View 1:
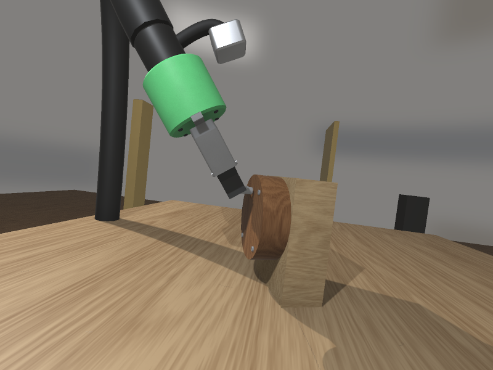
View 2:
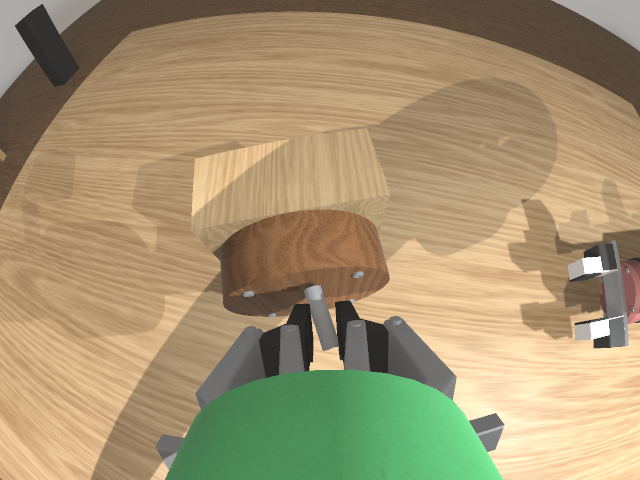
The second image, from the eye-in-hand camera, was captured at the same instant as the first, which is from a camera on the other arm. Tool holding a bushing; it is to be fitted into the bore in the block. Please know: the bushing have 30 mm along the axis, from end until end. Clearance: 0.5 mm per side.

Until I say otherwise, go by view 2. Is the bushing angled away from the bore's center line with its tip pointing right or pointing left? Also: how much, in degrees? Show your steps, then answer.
Tip at (312, 288)
20 mm back along its center line: (325, 328)
If it were straight, that would be at (319, 329)
The difference has a component of 5.4 px right
At about 2.18 px/mm, that's 5.4 / 2.18 = 2.5 mm
Its back end leans asin(2.5 / 20) = 7° that way, so its tip points left
Final answer: Left, 7 degrees
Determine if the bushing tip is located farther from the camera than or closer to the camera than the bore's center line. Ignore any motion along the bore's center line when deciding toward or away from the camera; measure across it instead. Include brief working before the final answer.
View 2: tip at (312, 288), bore at (290, 289)
View 1: tip at (251, 190), bore at (251, 194)
Let g be the gap along the axis, d the offset away from view 2's camera, and s the offset to the right in view 2
s ≈ 10.6 mm
In view 2 it looks 1.2 mm out along the axis: 0.96 g + 0.27 d - 0.01 s = 1.2
In view 1 it looks -4.6 mm across the axis (down is positive): 0.99 d + 0.14 s = -4.6
Solving: g = 3.1 mm, d = -6.1 mm
Final answer: Closer
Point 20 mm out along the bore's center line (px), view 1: (234, 193)
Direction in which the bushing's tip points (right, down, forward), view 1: [0.94, 0.09, 0.34]
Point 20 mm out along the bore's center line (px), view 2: (296, 328)
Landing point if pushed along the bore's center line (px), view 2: (311, 282)
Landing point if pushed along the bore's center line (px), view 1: (254, 191)
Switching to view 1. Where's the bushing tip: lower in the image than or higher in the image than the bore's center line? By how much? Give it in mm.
Higher, 4.7 mm
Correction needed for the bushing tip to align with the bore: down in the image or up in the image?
Down
